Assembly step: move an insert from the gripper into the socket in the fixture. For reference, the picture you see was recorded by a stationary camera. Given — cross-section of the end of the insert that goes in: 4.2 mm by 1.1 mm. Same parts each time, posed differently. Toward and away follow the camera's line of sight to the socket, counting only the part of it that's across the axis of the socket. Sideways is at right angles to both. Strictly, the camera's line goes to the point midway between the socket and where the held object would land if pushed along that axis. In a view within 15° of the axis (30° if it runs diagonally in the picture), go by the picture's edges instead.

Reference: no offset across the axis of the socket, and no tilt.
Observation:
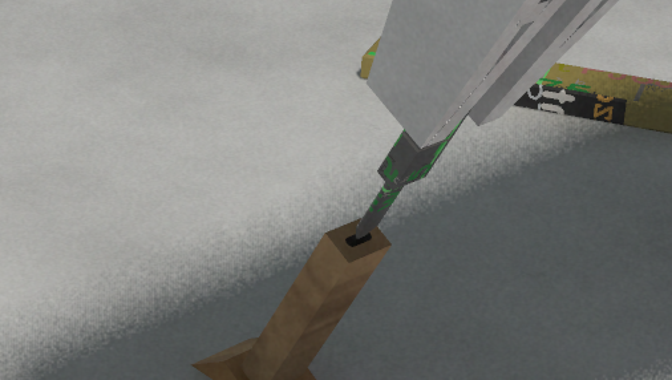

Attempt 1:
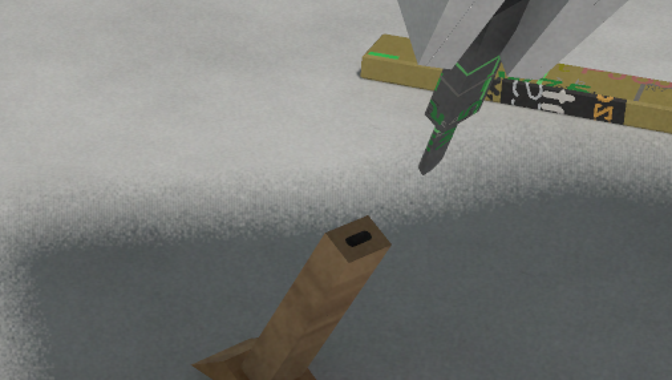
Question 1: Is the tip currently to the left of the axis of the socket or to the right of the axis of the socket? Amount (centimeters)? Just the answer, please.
0.3 cm right
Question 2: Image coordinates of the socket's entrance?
(358, 238)
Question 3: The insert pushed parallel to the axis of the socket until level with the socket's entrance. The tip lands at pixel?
(375, 247)

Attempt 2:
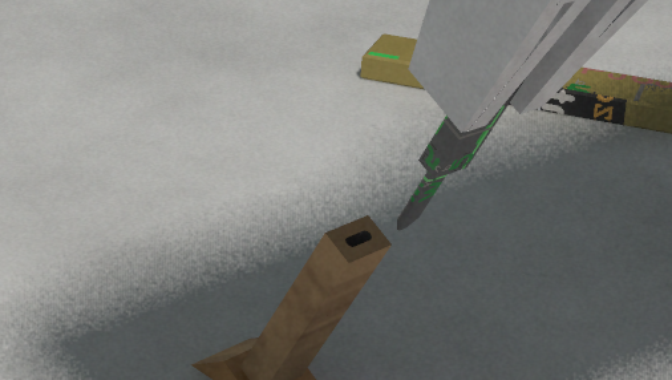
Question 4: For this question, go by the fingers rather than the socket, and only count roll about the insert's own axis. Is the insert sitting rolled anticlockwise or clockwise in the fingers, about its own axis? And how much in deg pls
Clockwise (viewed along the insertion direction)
0.0 deg
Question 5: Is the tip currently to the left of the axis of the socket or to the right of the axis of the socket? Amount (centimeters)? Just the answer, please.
0.4 cm right
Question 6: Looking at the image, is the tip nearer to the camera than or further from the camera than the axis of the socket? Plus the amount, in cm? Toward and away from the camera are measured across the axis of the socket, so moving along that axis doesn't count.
0.3 cm further
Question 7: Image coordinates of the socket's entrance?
(358, 238)
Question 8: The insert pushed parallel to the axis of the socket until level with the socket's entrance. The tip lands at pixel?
(392, 241)

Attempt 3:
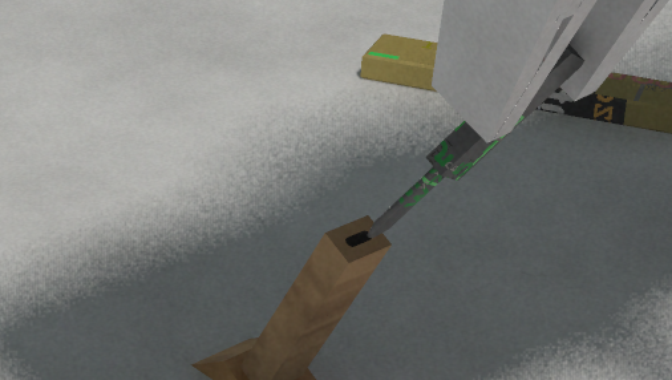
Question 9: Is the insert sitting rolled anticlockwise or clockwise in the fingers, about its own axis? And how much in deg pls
2.2 deg clockwise
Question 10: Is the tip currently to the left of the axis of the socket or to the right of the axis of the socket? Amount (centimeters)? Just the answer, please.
0.1 cm right
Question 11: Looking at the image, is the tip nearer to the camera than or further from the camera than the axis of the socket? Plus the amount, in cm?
0.0 cm
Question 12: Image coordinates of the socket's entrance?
(358, 238)
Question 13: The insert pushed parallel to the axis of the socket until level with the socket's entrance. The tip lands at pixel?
(364, 245)

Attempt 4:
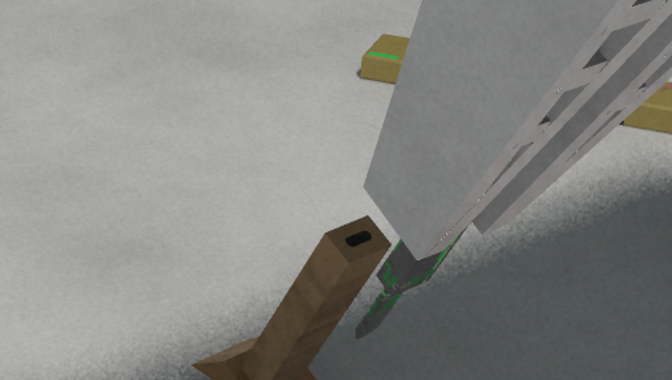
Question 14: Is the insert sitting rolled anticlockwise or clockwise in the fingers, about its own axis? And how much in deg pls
0.0 deg
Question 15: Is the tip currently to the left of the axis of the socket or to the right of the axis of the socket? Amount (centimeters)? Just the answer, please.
0.8 cm right
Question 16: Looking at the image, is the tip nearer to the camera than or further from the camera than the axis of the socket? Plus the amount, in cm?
1.5 cm nearer
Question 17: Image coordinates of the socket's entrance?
(358, 238)
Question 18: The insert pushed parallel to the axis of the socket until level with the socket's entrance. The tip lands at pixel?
(360, 337)

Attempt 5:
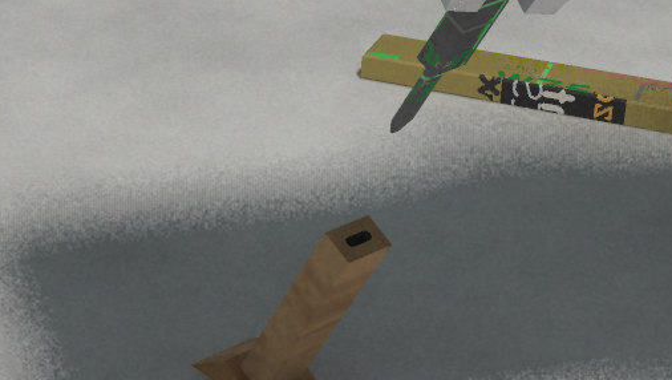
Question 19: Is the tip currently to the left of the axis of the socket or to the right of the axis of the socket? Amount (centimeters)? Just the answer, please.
0.4 cm left
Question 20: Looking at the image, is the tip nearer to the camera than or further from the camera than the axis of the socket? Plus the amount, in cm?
0.2 cm further
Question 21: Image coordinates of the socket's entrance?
(358, 238)
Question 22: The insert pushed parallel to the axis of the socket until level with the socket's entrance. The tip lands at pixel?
(341, 214)

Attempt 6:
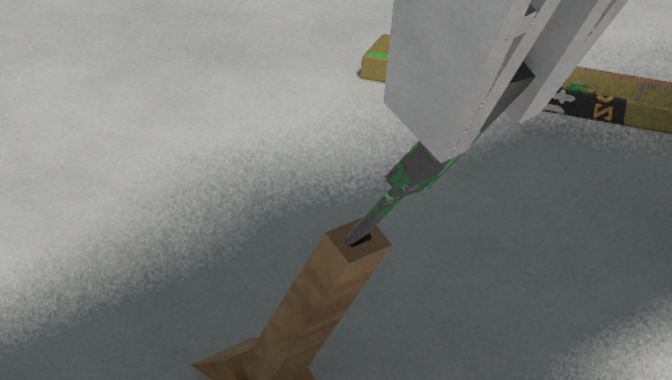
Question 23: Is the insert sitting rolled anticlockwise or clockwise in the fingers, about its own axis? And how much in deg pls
1.4 deg clockwise
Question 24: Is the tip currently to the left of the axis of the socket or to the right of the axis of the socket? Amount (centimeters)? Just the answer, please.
0.1 cm left
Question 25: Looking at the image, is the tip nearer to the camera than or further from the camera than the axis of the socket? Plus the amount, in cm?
0.4 cm nearer
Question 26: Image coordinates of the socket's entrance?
(358, 238)
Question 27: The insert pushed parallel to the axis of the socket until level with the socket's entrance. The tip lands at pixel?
(343, 251)

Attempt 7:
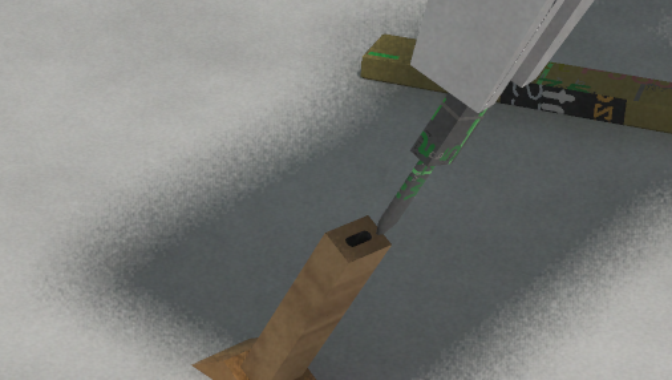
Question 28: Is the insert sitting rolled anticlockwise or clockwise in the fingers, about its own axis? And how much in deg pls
10.2 deg clockwise
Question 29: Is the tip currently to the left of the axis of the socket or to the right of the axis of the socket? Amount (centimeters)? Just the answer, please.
0.2 cm right
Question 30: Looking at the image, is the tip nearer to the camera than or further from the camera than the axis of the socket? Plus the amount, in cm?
0.3 cm further
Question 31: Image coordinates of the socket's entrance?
(358, 238)
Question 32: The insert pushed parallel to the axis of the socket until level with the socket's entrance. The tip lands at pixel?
(378, 235)
